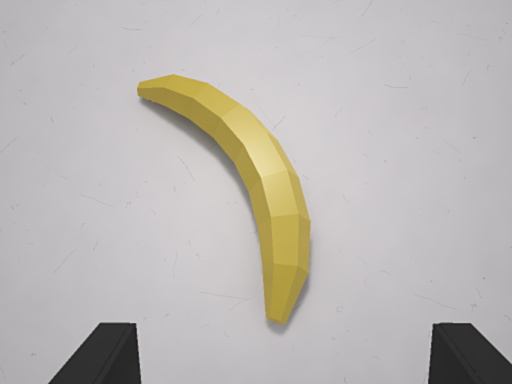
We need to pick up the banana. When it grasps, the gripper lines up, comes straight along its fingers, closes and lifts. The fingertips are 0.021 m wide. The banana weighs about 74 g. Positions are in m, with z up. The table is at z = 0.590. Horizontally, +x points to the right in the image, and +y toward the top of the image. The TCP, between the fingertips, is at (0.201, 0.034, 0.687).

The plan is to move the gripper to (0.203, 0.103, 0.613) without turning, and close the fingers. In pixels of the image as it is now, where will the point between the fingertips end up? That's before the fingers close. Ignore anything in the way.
(280, 227)

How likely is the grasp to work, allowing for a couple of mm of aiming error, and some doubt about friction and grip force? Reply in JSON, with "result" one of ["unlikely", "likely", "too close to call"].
{"result": "too close to call"}
